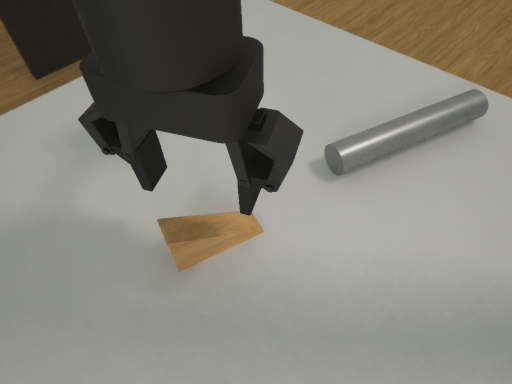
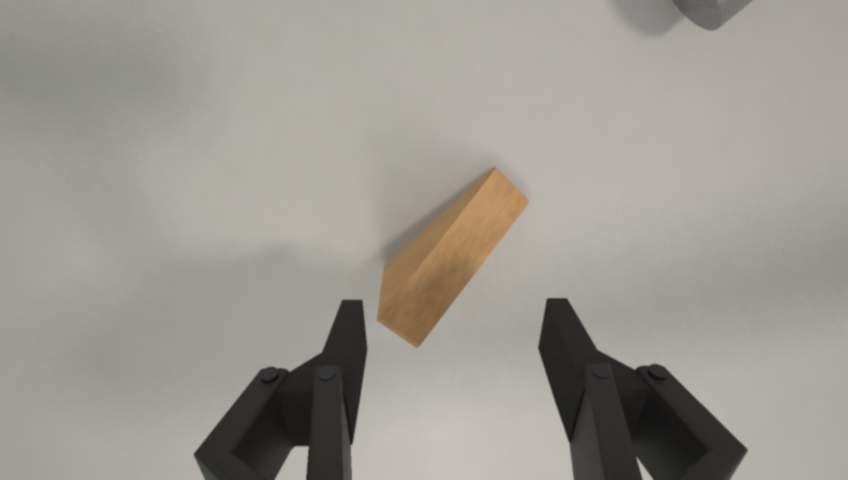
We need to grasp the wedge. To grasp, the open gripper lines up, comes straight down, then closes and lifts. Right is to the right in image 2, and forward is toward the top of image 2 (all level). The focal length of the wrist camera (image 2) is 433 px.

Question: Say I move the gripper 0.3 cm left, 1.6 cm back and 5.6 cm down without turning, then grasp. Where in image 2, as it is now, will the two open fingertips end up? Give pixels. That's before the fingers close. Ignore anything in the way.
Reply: (374, 271) and (502, 270)

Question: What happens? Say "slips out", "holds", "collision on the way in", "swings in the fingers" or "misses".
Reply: holds
